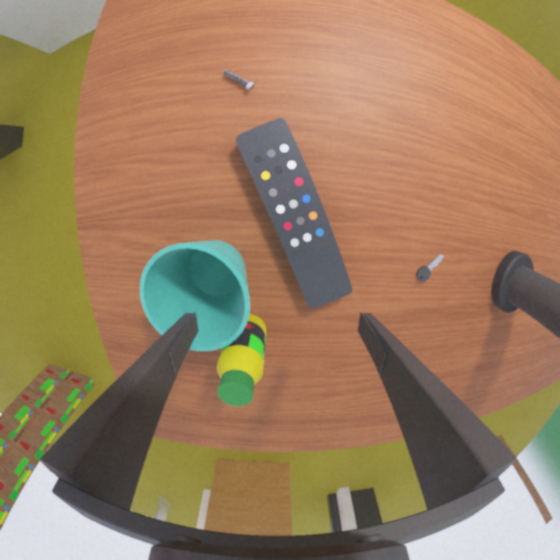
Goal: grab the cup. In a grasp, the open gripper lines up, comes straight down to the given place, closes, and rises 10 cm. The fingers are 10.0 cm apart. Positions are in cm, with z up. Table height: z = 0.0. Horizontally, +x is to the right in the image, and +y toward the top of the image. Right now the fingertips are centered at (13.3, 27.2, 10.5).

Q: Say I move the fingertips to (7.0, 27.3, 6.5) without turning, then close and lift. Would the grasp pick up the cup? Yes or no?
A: Yes

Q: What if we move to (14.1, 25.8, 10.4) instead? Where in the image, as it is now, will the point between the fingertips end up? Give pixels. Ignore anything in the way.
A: (291, 341)

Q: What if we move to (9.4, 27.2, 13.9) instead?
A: (199, 355)

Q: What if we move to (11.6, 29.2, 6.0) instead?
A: (254, 268)

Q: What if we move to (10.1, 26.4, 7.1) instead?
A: (235, 309)
